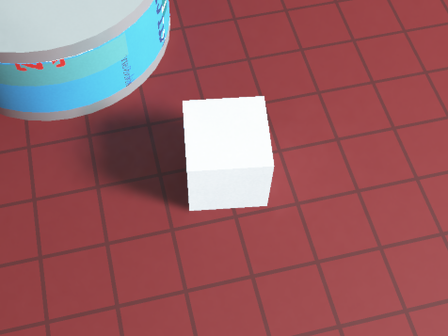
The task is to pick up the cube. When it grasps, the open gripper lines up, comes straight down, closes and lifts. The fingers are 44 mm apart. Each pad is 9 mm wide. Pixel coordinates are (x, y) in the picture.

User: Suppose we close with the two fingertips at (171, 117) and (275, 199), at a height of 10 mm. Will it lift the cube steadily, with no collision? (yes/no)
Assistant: yes
